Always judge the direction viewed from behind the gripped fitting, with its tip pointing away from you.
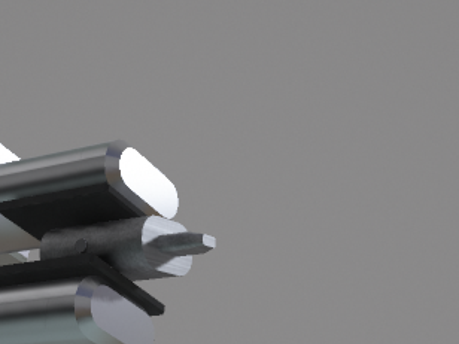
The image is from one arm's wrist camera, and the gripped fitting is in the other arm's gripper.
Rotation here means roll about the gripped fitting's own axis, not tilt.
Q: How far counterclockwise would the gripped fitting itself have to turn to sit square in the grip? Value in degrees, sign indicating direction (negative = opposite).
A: 17
